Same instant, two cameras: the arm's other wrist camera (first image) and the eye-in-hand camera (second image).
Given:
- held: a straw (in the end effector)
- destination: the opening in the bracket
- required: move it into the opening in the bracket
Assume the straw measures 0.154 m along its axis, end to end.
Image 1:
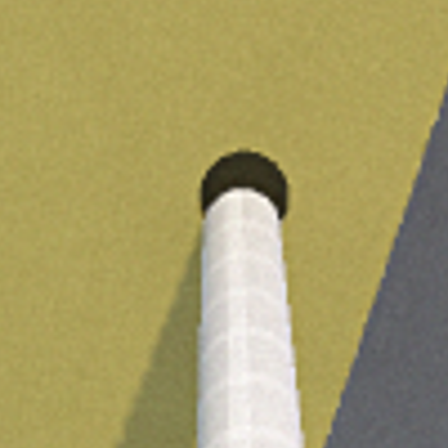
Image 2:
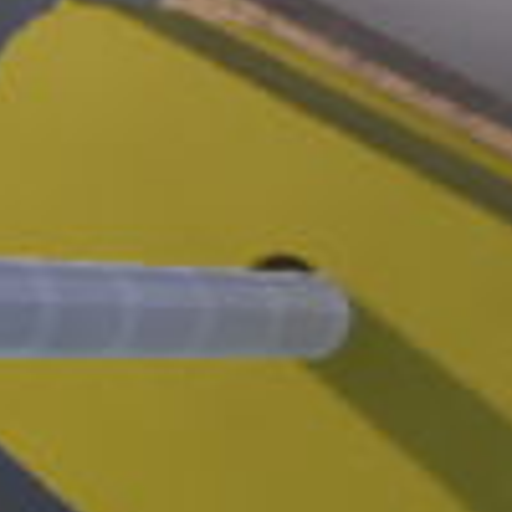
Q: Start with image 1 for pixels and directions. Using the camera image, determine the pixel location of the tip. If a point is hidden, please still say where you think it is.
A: [241, 230]
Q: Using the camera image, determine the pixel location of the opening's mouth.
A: [244, 199]
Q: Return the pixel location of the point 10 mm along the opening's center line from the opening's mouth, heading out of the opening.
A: [242, 227]
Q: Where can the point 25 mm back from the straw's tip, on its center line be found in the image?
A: [243, 296]
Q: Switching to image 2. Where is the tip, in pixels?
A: [307, 316]
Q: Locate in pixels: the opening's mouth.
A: [280, 304]
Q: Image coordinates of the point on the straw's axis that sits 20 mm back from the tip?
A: [197, 313]
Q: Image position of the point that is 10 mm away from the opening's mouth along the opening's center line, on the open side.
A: [229, 306]
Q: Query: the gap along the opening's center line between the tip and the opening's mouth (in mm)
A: 0.4
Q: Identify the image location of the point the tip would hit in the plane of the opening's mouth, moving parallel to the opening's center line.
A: [309, 316]
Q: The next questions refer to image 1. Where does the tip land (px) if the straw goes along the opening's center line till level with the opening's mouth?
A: [241, 229]
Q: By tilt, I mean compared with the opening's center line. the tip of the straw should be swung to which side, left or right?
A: right
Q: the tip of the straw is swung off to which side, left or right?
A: left
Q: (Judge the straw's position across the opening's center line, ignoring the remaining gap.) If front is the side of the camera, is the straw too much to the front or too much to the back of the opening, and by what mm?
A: Too much to the back, 3.7 mm.
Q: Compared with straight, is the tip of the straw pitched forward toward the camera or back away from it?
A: The tip is pitched back away from the camera.
